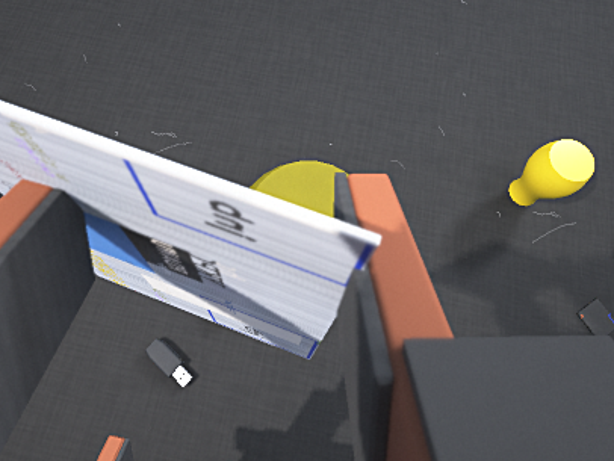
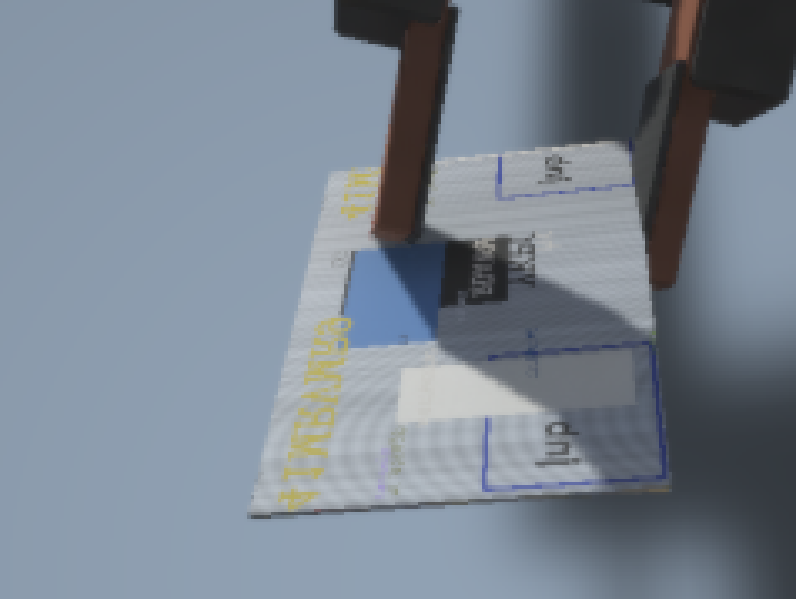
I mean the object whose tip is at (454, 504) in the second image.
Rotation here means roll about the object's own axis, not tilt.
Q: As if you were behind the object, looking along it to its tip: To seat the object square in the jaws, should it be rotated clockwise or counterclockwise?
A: counterclockwise
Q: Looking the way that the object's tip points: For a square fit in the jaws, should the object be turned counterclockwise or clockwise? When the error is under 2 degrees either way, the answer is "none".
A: counterclockwise
